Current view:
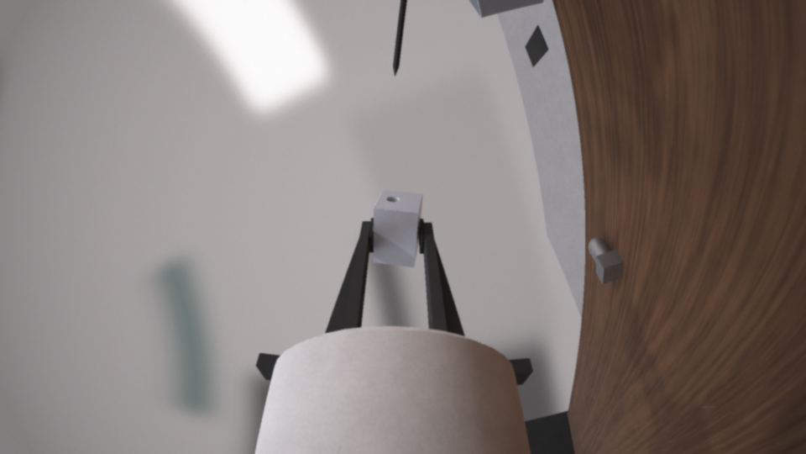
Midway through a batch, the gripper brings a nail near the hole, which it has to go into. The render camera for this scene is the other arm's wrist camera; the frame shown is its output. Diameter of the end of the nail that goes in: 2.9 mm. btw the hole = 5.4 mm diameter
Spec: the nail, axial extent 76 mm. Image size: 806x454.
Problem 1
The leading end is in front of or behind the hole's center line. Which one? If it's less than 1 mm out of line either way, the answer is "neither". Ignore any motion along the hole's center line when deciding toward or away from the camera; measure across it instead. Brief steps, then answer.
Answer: Leading end at x=394, y=75, hole at x=393, y=199
Gap along the axis ≈ 57.7 mm
Pushed straight in, it lands at x=390, y=195
Its miss has a component of 3.8 px away from the viewer
Scale that way ≈ 0.84 px/mm
Offset = 3.8 / 0.84 = 4.5 mm
Answer: behind
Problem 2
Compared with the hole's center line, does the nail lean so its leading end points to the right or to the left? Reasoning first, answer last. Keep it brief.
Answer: Leading end at x=394, y=75
30 mm back along its center line: x=402, y=10
If it were straight, that would be at x=398, y=10
The difference has a component of 4.4 px to the right
At about 2.35 px/mm, that's 4.4 / 2.35 = 1.9 mm
Its rear end leans asin(1.9 / 30) = 4° that way, so its leading end points to the left
Answer: left
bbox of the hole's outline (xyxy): [387, 197, 398, 201]
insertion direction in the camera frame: [-0.05, 0.87, 0.49]
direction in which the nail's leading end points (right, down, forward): [-0.11, 0.88, 0.47]
